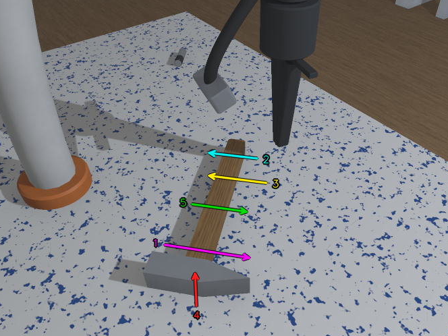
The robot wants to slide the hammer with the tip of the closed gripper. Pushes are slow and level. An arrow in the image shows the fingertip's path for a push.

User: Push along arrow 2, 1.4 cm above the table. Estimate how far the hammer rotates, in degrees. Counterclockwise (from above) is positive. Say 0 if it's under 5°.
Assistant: 16
